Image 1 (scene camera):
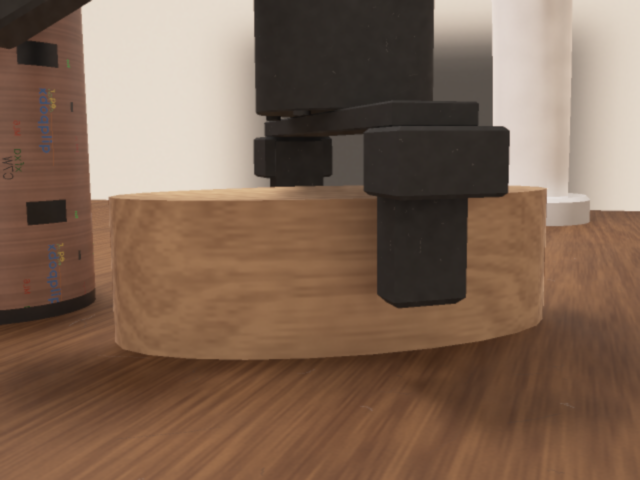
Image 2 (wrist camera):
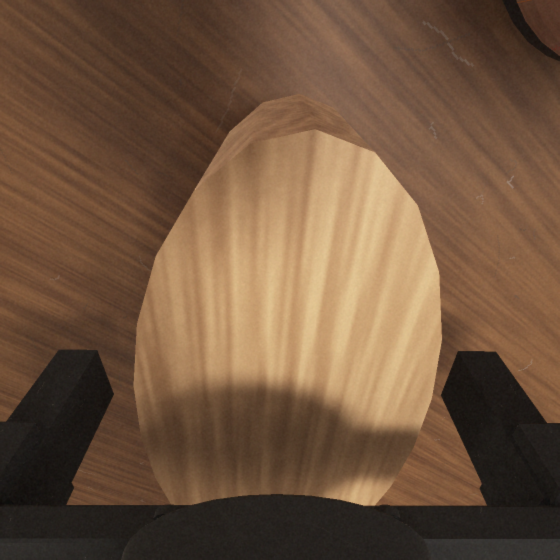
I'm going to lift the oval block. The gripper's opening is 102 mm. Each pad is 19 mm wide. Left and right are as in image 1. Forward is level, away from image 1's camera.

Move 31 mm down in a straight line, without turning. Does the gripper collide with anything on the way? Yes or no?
Yes
